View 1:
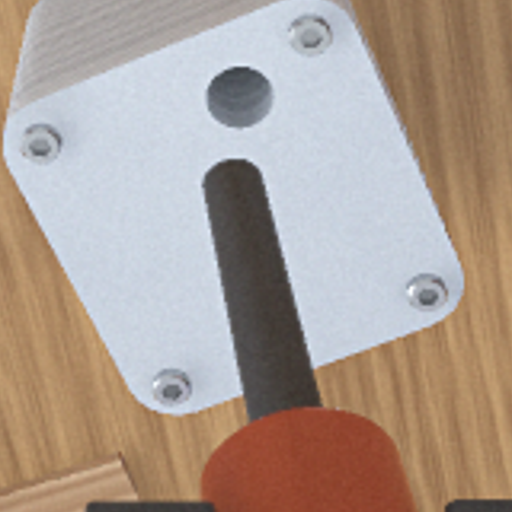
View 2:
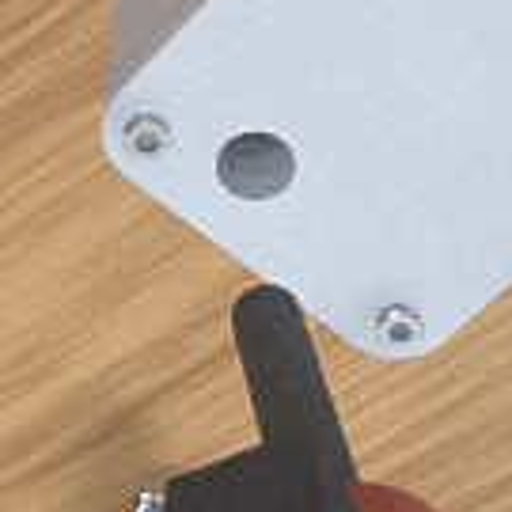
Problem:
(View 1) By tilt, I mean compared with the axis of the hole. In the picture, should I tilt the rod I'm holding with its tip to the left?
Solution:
No
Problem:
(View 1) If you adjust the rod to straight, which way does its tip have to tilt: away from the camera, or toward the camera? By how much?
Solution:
Away from the camera, 10 degrees
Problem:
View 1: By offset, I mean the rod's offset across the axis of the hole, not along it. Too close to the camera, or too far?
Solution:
Too close.
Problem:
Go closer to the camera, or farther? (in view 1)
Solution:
Farther.
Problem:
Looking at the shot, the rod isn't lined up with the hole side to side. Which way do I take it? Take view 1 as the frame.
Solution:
Right
